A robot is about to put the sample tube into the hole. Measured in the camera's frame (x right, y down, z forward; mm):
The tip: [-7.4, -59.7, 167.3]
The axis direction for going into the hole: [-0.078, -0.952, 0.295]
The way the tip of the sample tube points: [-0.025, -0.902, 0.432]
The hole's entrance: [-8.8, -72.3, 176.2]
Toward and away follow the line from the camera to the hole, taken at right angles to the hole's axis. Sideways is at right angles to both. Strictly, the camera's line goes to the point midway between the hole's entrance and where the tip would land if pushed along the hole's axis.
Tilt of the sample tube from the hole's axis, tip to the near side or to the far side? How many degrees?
8° to the far side
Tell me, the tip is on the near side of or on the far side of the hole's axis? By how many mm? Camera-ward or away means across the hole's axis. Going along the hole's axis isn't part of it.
4.8 mm to the near side
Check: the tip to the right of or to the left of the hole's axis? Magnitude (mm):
0.3 mm right
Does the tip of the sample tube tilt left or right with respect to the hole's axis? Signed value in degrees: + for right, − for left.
+3
